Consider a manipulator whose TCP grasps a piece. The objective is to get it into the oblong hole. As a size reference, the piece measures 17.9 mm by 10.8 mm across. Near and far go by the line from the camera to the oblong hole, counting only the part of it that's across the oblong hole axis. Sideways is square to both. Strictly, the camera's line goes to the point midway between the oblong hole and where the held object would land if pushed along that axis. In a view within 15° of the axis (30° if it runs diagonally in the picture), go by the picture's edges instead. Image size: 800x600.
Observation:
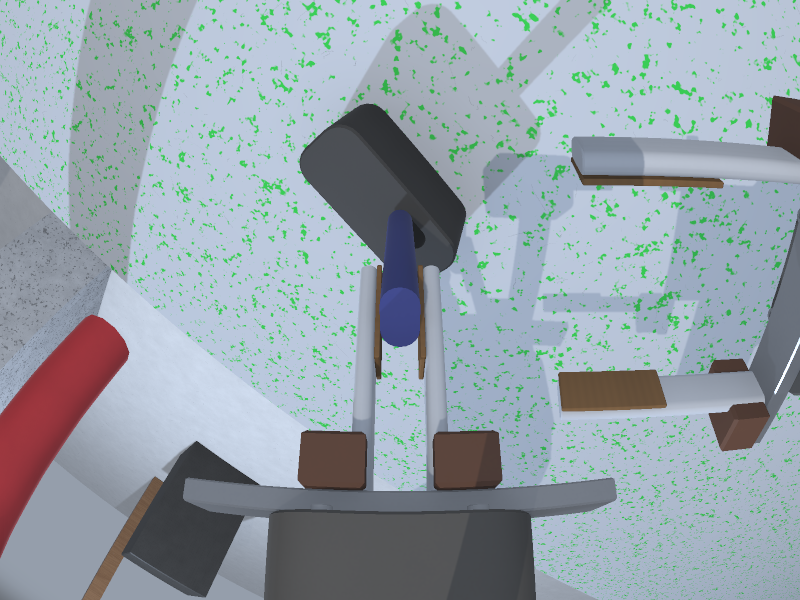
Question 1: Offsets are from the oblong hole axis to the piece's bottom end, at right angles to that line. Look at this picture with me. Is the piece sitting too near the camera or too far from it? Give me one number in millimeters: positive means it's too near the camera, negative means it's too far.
+1.1 mm

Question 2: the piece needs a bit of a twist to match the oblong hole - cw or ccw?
ccw

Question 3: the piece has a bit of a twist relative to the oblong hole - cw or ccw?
cw

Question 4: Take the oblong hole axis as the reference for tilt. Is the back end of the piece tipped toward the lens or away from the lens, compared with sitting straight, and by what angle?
Toward the lens, 17°

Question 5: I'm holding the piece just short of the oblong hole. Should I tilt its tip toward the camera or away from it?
Toward the camera.

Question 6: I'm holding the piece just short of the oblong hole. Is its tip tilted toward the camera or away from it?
Away from the camera.

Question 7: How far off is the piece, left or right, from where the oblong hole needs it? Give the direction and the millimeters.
3.9 mm left

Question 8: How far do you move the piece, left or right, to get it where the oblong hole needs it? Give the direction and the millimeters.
3.9 mm right

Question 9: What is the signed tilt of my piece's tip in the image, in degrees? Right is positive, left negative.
-7°

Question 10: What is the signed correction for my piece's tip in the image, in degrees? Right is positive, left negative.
7°
